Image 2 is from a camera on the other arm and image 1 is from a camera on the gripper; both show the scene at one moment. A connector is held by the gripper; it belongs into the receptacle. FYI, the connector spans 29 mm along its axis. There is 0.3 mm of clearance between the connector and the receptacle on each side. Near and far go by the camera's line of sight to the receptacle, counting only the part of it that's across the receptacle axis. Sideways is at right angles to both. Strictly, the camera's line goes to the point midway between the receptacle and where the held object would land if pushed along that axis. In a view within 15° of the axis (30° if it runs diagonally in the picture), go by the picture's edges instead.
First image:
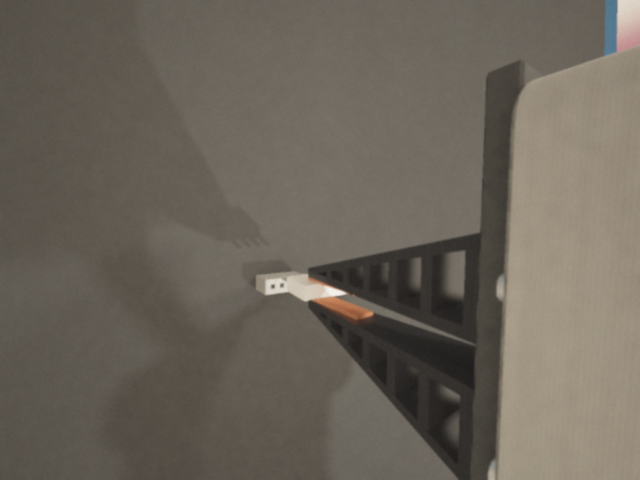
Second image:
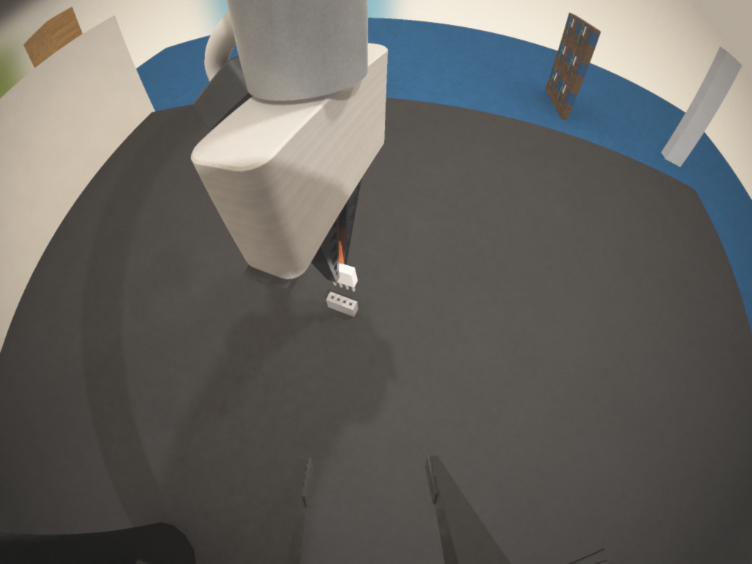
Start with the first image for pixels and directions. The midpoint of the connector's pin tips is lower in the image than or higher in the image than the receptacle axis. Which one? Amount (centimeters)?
Higher, 0.61 cm
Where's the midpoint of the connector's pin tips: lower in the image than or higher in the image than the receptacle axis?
Higher
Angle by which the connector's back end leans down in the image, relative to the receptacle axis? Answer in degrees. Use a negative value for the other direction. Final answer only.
2
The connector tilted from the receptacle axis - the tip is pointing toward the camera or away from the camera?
Away
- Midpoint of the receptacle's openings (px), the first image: (286, 284)
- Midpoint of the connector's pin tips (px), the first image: (297, 275)
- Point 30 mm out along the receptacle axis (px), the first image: (317, 298)
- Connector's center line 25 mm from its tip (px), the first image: (323, 287)
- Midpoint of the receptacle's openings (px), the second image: (341, 300)
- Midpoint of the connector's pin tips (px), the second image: (344, 287)
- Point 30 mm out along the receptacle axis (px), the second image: (337, 280)
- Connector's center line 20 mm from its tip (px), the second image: (340, 273)
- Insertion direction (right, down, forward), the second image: [0.01, 0.48, 0.88]
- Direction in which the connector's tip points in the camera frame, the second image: [0.06, 0.48, 0.88]
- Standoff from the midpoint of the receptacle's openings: 1.01 cm
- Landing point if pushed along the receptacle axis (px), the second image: (345, 293)
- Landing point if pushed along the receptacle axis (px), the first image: (288, 272)
